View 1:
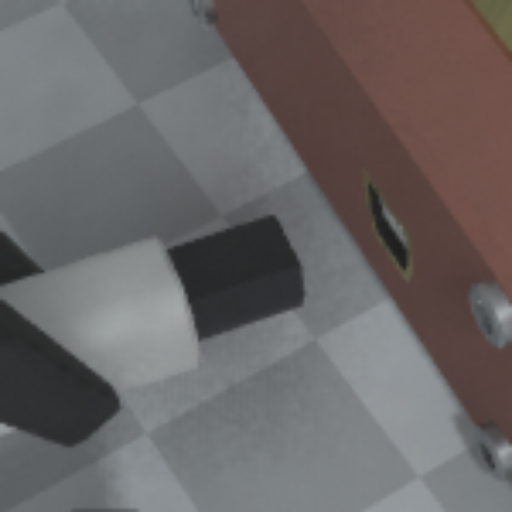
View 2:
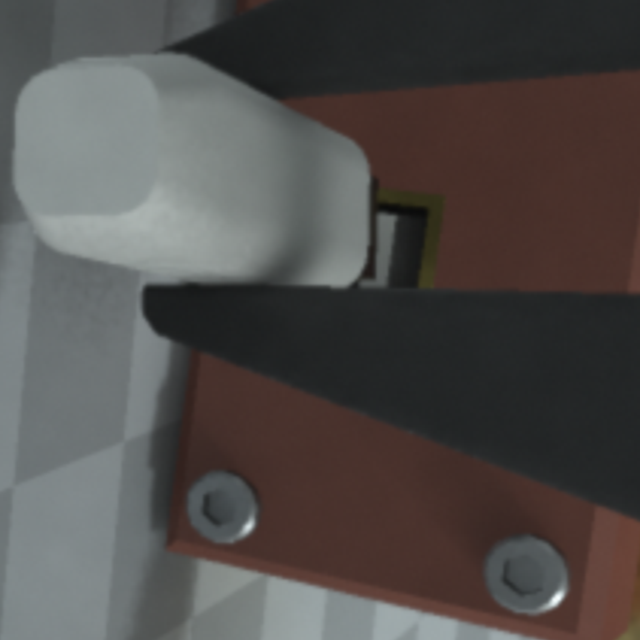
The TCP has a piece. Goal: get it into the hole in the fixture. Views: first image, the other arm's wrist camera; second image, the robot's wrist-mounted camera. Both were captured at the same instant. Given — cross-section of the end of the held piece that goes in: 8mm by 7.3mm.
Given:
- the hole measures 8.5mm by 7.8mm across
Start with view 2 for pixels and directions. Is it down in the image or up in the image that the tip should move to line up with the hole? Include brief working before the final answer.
Tip at (329, 229), hole at (374, 251)
Gap along the axis ≈ 10.5 mm
Pushed straight in, it lands at (369, 230)
Its miss has a component of 21.6 px up in the image
Scale that way ≈ 11.97 px/mm
Offset = 21.6 / 11.97 = 1.8 mm
Final answer: Down
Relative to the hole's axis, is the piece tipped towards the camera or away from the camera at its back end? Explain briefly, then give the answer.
If it were straight, the piece would be seen about 17° from end-on
It's seen about 15° from end-on
Its back end leans 17 - 15 = 2° towards the camera, so its tip points away from the camera
Final answer: Towards
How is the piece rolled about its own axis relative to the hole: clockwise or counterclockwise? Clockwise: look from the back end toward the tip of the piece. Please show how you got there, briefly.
Across its tip, its midline runs from (328, 279) to (331, 179)
Matched to the hole, that would run from (321, 279) to (338, 179)
So it's rolled about 8° counterclockwise
Final answer: Counterclockwise
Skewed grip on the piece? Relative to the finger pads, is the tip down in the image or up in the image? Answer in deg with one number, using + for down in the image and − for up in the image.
5
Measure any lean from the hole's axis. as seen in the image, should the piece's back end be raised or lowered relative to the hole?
it should be lowered.
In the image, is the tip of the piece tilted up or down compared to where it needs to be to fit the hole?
down
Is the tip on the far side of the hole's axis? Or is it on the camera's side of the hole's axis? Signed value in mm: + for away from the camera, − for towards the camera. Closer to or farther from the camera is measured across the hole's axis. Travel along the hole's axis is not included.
0.4
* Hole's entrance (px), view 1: (389, 230)
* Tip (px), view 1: (291, 263)
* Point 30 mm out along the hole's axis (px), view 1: (121, 351)
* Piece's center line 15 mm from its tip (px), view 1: (152, 309)
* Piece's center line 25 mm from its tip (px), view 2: (233, 195)
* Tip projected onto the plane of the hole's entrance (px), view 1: (381, 222)
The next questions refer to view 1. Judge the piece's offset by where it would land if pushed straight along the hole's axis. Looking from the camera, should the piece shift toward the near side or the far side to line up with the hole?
Near side
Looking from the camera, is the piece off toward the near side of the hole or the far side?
Far side
